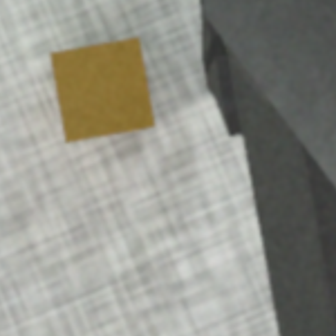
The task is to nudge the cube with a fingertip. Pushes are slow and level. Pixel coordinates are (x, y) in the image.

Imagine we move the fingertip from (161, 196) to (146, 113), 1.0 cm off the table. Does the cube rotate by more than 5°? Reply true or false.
true
